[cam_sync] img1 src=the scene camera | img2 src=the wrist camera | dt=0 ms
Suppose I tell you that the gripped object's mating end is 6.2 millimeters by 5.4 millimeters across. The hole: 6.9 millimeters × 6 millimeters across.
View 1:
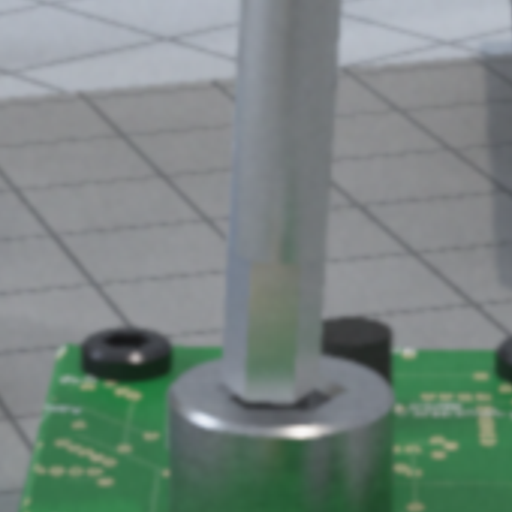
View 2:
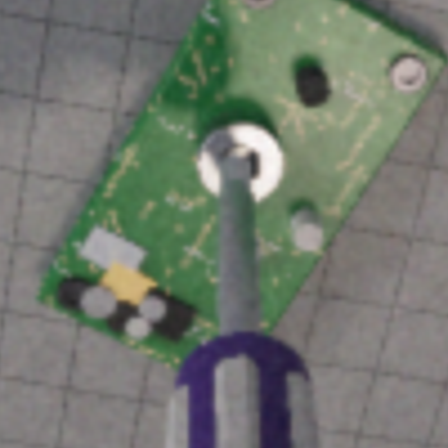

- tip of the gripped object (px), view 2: (234, 168)
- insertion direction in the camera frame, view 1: [0.04, 0.95, 0.31]

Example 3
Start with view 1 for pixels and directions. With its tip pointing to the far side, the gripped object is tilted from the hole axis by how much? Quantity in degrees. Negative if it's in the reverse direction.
4.8
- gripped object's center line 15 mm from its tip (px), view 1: (281, 170)
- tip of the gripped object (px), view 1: (269, 388)
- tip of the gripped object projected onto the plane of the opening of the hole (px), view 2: (234, 167)
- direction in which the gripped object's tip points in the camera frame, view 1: [0.00, 0.92, 0.39]
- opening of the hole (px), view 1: (280, 389)
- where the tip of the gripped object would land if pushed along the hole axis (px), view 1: (269, 394)

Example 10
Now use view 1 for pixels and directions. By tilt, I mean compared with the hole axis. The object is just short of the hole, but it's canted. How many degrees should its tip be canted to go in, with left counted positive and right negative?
-2.7°

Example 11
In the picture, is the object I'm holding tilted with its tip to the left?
Yes
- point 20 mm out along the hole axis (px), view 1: (281, 89)
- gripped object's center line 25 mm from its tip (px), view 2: (237, 242)

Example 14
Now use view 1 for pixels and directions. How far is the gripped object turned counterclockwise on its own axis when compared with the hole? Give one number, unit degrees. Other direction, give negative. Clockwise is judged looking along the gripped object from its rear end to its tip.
0.0

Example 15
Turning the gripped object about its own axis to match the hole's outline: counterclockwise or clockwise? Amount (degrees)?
0.0°

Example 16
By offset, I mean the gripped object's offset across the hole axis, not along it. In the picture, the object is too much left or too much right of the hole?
Too much left
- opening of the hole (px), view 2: (240, 165)

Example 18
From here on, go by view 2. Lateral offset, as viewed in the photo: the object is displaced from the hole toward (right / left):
Left

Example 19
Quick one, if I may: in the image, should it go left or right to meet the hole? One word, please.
right
